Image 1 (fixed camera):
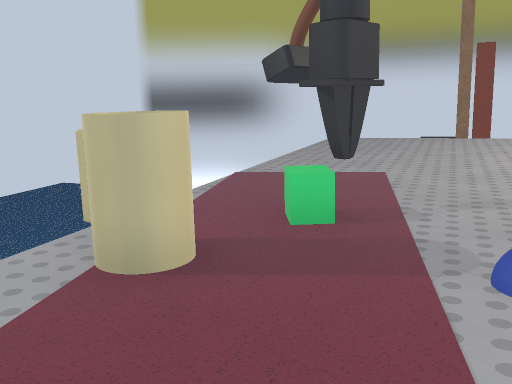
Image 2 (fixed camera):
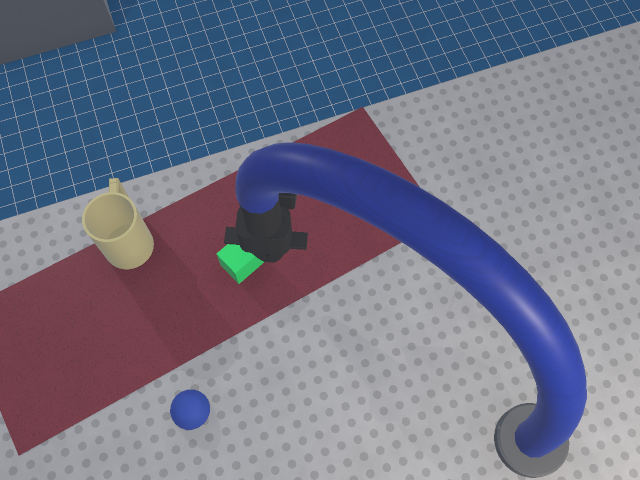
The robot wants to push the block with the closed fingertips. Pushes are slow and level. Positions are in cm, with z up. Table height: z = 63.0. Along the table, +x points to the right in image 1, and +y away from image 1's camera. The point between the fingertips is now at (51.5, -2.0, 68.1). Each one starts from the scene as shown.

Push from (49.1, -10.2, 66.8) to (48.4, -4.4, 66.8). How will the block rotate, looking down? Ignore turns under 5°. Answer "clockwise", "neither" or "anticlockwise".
anticlockwise

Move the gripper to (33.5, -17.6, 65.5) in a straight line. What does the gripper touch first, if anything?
The block

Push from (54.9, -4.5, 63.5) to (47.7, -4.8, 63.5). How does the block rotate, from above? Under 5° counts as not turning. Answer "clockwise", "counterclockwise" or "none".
clockwise

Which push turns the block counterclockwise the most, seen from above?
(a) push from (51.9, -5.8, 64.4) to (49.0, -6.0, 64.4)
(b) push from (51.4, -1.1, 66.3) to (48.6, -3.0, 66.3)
(b)

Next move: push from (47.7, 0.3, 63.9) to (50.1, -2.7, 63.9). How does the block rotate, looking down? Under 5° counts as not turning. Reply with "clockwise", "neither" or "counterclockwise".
clockwise

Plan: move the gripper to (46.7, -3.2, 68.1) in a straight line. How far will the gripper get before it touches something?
All the way

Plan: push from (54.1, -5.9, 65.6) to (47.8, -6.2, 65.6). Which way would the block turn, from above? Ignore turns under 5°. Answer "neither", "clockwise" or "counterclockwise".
clockwise

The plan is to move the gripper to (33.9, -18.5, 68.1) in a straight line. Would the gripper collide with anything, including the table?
Yes.

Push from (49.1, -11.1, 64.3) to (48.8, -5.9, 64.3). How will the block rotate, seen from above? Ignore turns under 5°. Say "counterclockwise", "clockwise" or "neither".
counterclockwise
